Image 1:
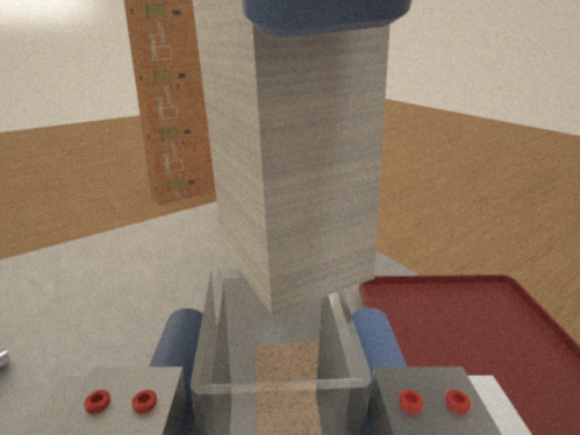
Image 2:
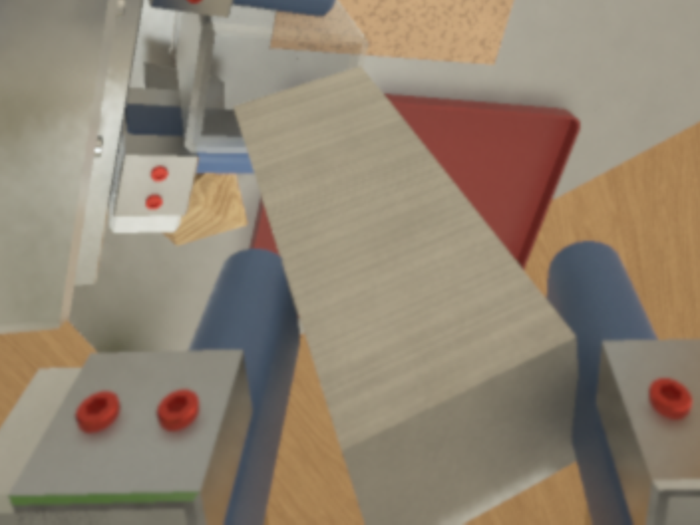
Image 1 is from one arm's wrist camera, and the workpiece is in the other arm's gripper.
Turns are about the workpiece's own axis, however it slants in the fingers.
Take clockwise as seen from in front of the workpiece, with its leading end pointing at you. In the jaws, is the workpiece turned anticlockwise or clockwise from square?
Clockwise
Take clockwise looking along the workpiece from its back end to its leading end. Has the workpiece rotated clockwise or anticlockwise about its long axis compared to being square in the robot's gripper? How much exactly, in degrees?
8 degrees anticlockwise
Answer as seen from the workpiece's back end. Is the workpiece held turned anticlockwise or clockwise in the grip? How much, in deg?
8 degrees anticlockwise
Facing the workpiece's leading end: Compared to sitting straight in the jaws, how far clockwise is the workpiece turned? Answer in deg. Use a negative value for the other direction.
8
